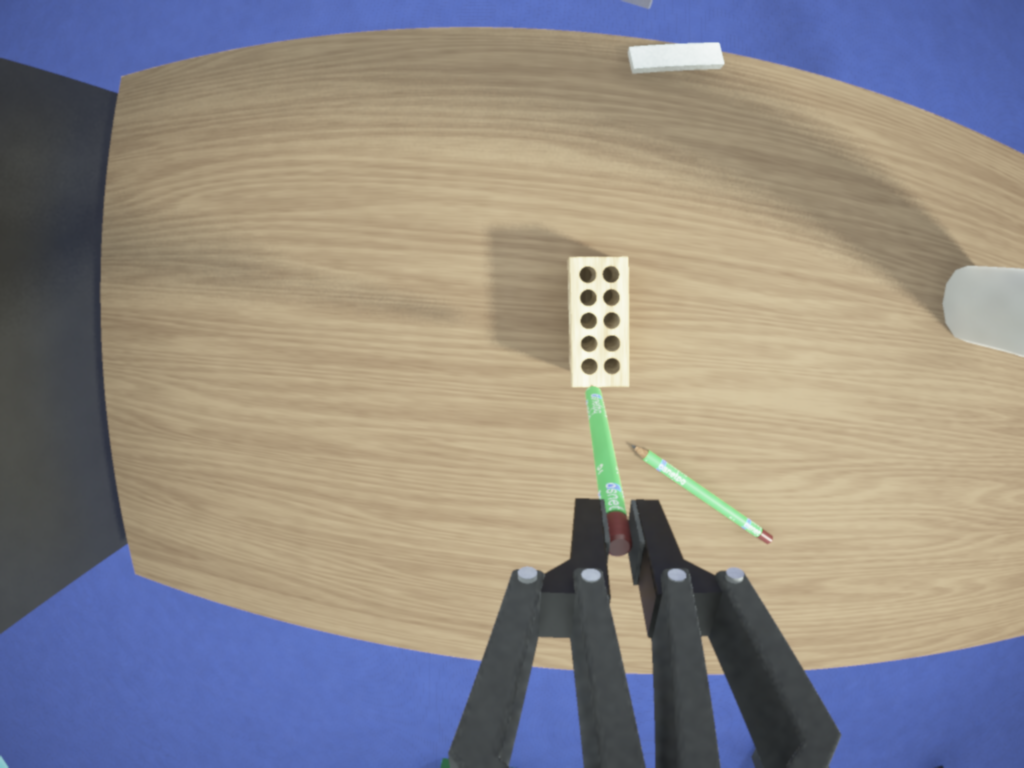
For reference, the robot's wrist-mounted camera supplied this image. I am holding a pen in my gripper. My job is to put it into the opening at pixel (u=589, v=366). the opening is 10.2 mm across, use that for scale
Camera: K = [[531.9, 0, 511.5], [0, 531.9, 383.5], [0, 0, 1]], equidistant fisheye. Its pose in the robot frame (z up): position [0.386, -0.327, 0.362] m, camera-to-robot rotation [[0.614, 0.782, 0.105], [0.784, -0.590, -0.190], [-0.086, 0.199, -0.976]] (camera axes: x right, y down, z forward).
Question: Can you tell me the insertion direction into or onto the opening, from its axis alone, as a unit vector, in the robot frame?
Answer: [0.00, 0.00, -1.00]
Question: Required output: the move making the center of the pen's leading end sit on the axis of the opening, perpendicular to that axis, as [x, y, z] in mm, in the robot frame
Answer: [-4.3, 3.6, 0.0]
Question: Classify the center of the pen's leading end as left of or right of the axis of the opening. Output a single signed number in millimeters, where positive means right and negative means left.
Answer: -0.1
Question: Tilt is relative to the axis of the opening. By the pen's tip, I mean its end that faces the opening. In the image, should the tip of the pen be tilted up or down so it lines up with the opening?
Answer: down
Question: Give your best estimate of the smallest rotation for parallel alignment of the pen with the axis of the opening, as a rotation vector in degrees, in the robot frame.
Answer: [-4, -6, 0]
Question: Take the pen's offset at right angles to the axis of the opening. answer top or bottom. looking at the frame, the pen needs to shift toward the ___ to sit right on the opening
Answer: top
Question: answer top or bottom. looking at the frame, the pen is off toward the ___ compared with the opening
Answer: bottom
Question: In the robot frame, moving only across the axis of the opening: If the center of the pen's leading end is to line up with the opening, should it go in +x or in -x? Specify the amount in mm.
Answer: -x, 4.3 mm
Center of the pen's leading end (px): [591, 385]
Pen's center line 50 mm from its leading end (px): [598, 422]
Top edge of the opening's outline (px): [589, 357]
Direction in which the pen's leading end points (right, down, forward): [0.08, -0.33, 0.94]
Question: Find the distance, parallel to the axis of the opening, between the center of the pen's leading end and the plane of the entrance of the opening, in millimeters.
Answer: Can't tell exactly when looking along the axis: probably 0 to 31 mm. A side view would help.
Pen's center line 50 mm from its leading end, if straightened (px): [598, 407]
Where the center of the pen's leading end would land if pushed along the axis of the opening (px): [588, 375]
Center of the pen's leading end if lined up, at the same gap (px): [592, 374]
